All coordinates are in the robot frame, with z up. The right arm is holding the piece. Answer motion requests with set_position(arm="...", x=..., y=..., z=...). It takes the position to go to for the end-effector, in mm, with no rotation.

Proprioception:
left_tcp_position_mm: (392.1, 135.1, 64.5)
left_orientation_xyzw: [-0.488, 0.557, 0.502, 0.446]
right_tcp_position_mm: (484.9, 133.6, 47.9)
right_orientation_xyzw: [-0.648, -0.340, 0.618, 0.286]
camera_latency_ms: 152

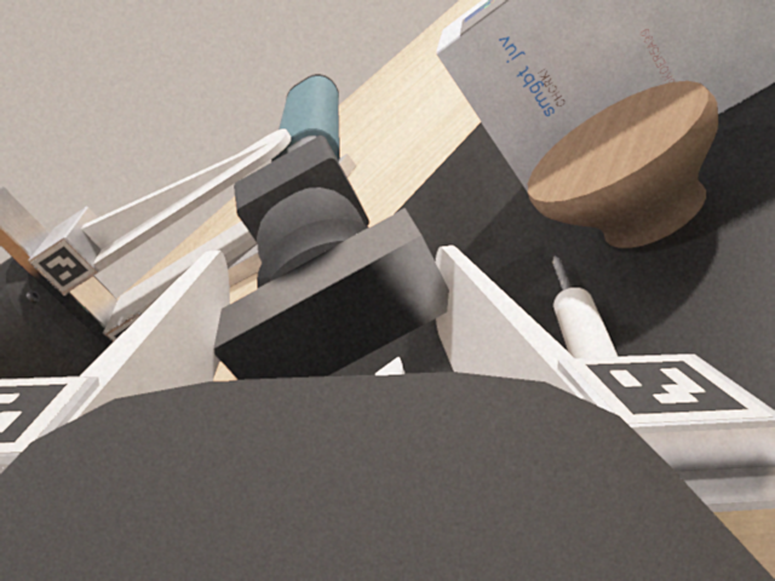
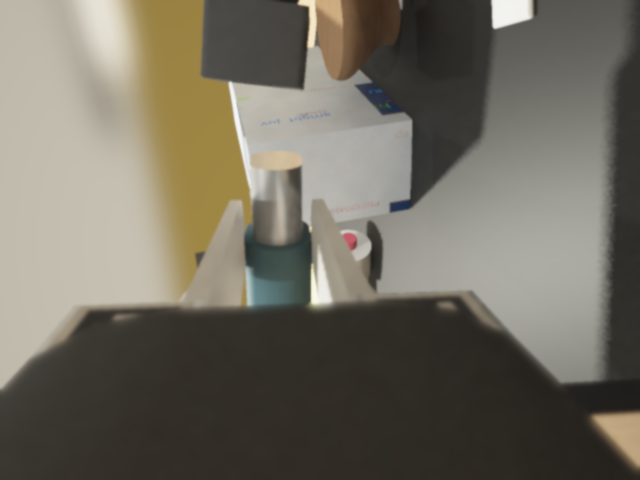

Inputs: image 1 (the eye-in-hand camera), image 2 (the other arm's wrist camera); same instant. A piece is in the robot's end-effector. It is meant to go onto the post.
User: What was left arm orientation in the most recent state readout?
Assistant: [-0.488, 0.557, 0.502, 0.446]
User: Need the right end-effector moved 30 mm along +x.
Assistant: set_position(arm="right", x=514.9, y=133.6, z=47.9)
